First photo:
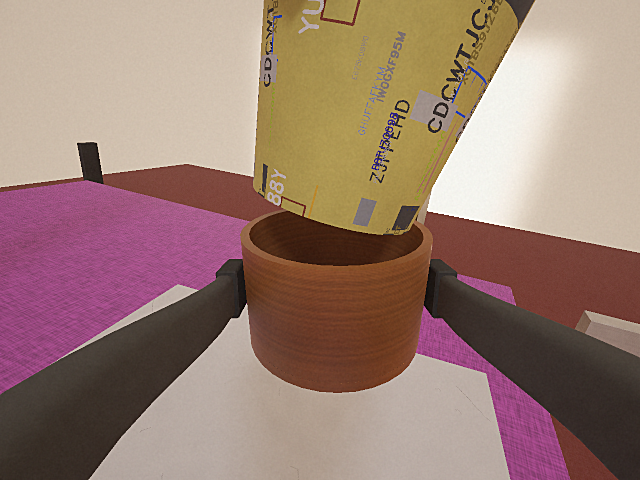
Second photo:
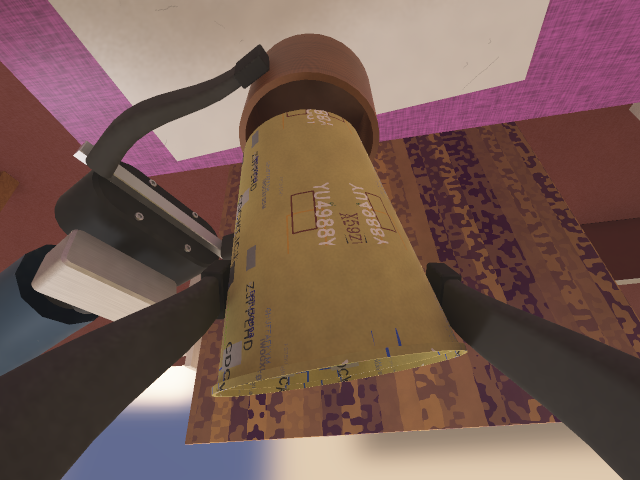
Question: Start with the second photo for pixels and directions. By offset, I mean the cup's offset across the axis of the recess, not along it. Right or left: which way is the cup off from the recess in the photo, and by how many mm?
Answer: Left, 2.7 mm

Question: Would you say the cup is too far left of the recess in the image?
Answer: Yes

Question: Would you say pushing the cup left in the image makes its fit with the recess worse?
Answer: Yes

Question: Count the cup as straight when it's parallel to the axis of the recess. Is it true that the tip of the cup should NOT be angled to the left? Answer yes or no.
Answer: yes

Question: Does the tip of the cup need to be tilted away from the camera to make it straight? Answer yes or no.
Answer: yes

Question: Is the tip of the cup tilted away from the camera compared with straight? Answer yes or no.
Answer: no

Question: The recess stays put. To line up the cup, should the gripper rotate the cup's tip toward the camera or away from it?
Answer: Rotate the tip 12° away from the camera.
